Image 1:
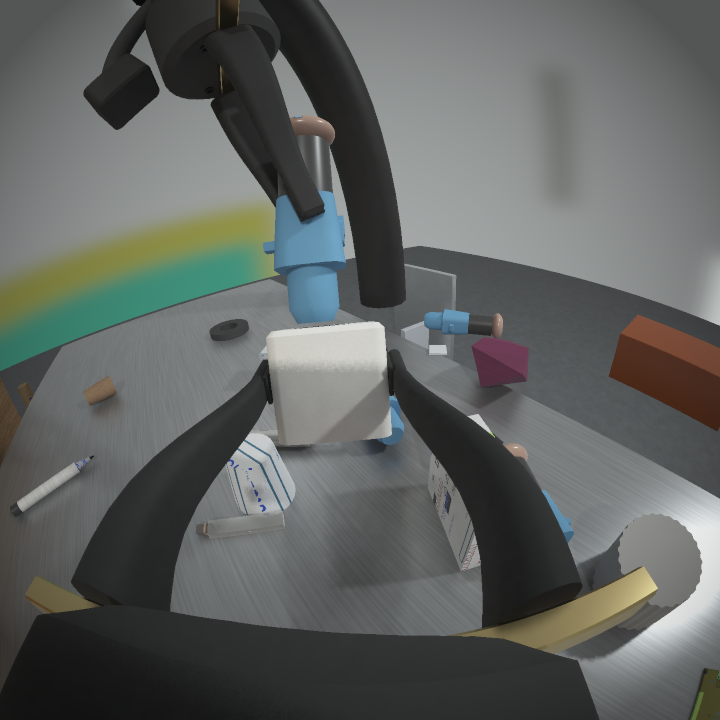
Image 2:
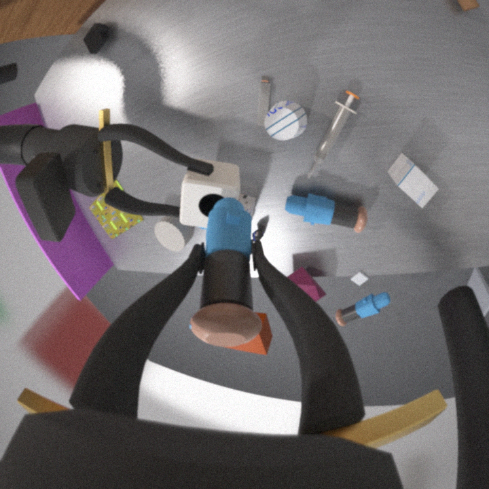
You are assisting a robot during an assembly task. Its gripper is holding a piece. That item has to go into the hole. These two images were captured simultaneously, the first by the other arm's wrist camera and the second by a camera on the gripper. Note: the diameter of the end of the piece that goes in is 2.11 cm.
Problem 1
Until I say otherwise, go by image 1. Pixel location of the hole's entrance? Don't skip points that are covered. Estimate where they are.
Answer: (321, 326)
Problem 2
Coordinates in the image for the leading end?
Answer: (315, 322)
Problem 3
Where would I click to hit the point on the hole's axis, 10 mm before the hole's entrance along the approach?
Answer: (319, 300)
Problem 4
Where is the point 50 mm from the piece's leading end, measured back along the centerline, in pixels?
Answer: (306, 208)
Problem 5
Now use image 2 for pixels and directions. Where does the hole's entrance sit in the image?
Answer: (213, 206)
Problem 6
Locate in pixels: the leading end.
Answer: (229, 206)
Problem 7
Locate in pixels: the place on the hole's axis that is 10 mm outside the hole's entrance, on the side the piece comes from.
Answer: (212, 214)
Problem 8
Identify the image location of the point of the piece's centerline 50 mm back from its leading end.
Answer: (227, 261)
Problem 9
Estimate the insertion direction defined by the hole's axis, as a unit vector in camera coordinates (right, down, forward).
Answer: [-0.02, -0.68, 0.73]
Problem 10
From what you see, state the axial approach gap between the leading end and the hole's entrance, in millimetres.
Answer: 1.8 mm
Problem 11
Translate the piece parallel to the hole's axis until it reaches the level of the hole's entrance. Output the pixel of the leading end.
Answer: (229, 205)
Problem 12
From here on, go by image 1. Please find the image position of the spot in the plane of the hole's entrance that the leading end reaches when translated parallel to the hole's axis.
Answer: (316, 326)
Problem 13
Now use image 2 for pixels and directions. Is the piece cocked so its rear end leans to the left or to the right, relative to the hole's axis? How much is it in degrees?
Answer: 0°
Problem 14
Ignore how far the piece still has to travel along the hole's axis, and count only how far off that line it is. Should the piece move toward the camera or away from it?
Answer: away
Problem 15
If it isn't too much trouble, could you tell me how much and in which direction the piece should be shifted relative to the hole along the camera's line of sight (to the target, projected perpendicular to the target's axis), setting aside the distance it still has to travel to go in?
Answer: 2.0 mm away from the camera
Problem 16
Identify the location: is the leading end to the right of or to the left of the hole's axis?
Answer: Right
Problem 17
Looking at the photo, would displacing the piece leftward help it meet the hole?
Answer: Yes
